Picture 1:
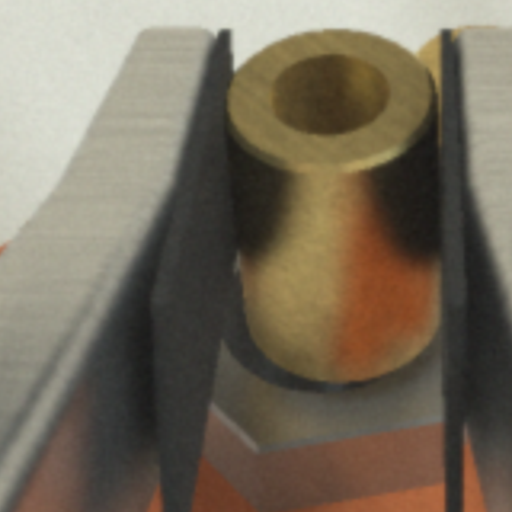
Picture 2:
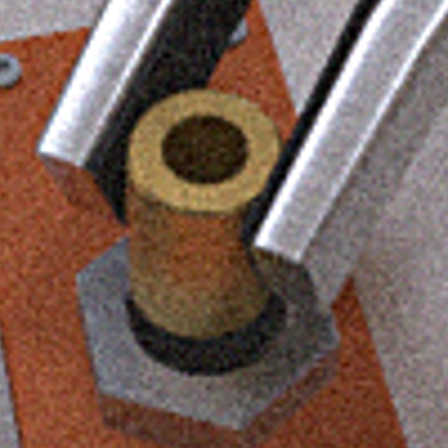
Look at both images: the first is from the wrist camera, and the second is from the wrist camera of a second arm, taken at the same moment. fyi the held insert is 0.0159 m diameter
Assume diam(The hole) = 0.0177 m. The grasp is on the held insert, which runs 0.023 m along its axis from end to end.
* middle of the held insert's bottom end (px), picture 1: (344, 305)
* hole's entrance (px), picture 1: (325, 309)
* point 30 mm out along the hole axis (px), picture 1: (308, 28)
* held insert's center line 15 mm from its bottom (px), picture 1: (335, 171)
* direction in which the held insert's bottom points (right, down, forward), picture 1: [0.02, 0.78, 0.63]
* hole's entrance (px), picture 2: (206, 305)
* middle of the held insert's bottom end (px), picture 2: (201, 273)
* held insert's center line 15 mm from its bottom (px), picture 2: (203, 194)
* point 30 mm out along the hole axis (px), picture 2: (208, 142)
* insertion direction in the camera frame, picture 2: [-0.05, 0.67, 0.74]
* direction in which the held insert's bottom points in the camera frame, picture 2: [-0.06, 0.67, 0.74]
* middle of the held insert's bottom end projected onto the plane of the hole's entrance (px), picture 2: (200, 286)
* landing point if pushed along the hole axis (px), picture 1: (345, 326)

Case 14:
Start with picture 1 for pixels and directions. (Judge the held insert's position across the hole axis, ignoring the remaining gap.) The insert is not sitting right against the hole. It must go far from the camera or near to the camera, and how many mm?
Far from the camera, by 2.0 mm.

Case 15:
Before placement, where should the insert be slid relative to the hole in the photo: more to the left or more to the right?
It should be slid more to the left.

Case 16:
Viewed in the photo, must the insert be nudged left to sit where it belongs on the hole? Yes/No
Yes
